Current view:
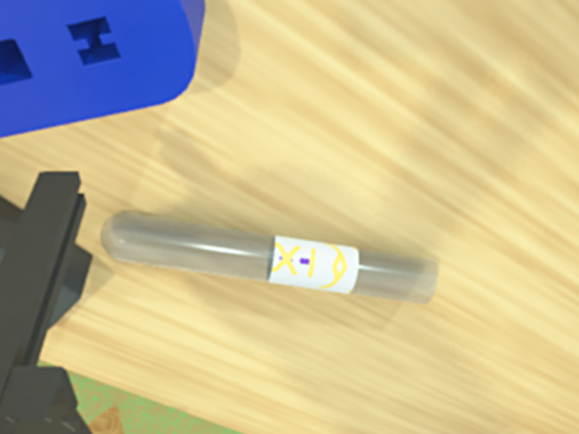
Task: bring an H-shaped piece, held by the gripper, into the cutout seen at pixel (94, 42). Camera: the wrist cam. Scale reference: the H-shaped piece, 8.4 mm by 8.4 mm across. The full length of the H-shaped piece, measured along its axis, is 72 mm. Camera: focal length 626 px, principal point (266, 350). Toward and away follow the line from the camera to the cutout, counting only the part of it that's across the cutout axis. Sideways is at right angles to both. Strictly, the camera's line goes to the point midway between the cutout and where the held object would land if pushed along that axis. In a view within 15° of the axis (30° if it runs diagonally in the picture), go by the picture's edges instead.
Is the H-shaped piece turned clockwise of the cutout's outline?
Yes.

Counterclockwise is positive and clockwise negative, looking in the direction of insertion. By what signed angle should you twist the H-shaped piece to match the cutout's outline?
+12°

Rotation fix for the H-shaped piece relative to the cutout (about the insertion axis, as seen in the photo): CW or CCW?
CCW

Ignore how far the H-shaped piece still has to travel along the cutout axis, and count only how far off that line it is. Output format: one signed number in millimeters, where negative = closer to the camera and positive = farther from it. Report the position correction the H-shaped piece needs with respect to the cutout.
-20.9

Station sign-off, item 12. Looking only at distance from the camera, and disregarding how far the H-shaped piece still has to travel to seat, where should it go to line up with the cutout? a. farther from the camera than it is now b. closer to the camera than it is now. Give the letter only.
b

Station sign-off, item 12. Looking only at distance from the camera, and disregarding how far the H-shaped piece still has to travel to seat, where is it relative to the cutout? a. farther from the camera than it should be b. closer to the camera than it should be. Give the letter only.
a
